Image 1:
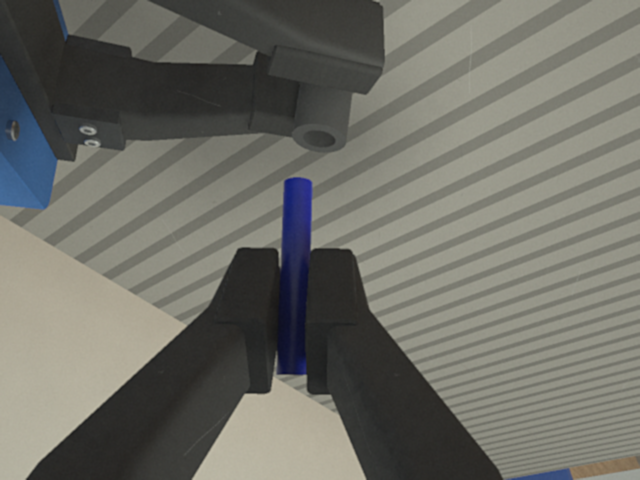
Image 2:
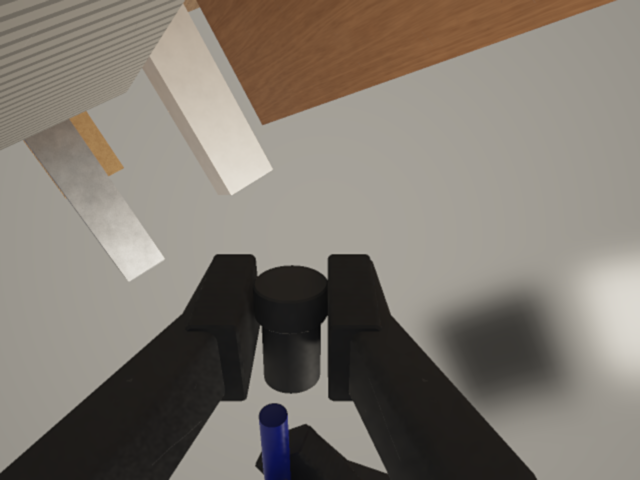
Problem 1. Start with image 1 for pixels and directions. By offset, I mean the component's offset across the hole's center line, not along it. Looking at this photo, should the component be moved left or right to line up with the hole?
It should be moved right.
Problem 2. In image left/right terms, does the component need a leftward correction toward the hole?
No
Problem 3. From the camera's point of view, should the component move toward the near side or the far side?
Toward the near side.
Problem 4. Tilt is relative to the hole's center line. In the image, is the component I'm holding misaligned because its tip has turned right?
No
